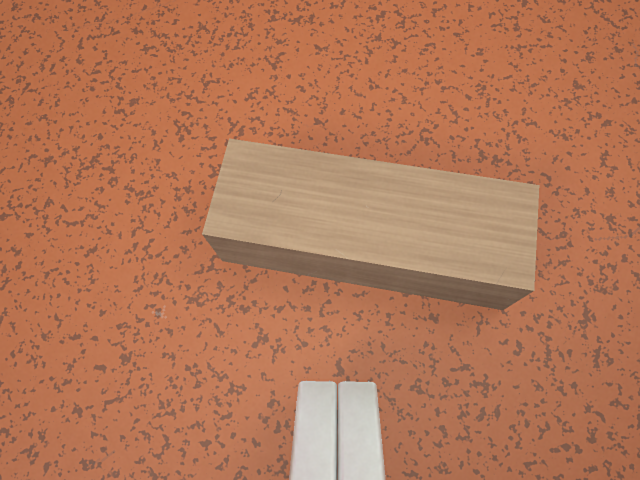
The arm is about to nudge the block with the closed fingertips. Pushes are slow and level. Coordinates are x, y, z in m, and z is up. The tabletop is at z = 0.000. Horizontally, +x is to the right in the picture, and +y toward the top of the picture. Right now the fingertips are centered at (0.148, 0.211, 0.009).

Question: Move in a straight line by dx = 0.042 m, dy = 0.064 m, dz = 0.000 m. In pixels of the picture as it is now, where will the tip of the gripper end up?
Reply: (480, 175)

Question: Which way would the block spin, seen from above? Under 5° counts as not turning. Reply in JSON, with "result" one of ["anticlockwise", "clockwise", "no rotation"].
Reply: {"result": "anticlockwise"}

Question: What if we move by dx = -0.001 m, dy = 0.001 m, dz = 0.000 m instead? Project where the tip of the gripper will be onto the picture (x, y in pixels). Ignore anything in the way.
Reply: (332, 406)
